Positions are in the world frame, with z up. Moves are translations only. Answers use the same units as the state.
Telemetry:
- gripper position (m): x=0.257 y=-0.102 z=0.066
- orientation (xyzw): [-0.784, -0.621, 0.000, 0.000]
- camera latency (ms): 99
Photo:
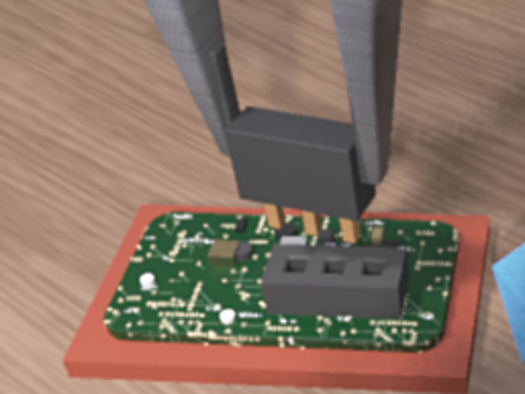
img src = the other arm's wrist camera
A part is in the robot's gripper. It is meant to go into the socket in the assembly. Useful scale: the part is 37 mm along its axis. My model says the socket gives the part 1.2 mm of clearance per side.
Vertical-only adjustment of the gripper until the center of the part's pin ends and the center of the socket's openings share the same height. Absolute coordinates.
x=0.257 y=-0.102 z=0.049
